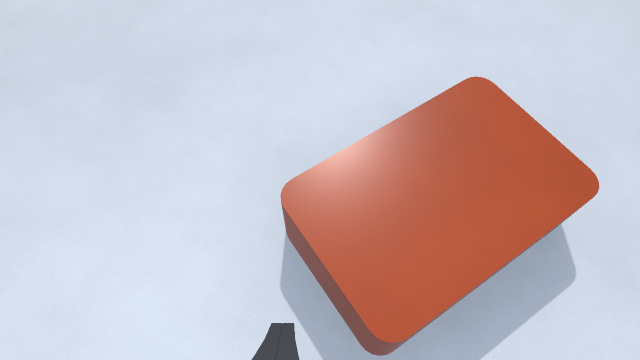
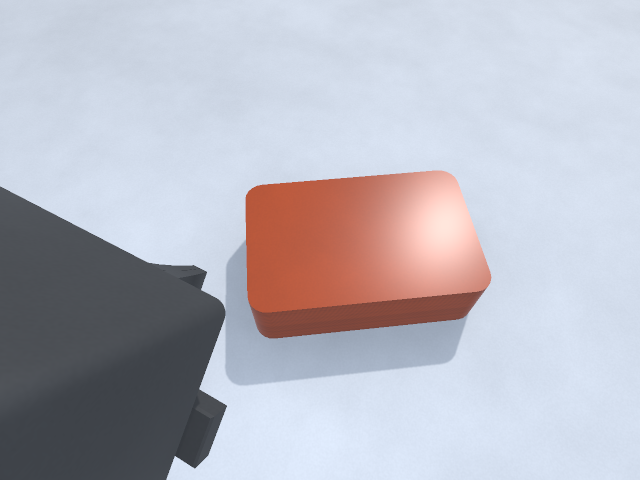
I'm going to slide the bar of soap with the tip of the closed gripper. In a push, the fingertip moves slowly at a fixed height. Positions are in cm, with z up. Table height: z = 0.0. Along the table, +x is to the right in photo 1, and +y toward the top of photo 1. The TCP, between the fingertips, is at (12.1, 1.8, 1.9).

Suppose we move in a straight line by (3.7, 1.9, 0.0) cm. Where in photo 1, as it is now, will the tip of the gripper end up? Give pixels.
(407, 272)

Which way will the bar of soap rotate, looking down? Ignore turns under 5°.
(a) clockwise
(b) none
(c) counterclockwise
c
